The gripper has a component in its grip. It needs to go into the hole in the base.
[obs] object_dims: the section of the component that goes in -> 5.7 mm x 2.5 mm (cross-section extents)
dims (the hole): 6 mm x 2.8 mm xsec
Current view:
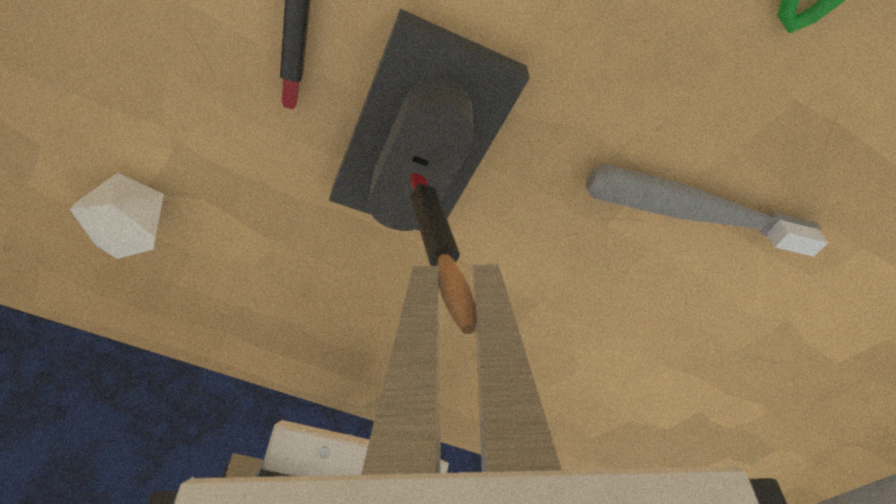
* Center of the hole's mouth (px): (420, 161)
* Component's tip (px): (417, 175)
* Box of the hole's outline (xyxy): [411, 155, 429, 166]
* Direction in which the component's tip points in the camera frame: [-0.20, -0.59, 0.78]
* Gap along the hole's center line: 5.7 mm
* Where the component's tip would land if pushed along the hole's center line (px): (417, 166)
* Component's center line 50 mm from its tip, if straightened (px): (409, 275)

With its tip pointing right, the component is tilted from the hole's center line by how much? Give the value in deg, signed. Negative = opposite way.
-11

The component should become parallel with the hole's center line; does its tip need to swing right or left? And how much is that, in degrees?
Right, 11°

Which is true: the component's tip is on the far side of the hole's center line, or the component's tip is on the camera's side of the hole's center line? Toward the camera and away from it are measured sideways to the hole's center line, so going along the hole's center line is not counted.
Far side

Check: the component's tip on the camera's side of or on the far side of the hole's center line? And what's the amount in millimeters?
Far side, 2.5 mm

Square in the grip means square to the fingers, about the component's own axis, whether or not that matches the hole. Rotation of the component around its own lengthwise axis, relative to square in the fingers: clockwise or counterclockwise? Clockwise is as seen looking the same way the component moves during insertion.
Clockwise

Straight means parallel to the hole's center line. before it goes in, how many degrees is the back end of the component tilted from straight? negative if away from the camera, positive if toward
+8°

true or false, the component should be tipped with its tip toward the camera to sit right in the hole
true
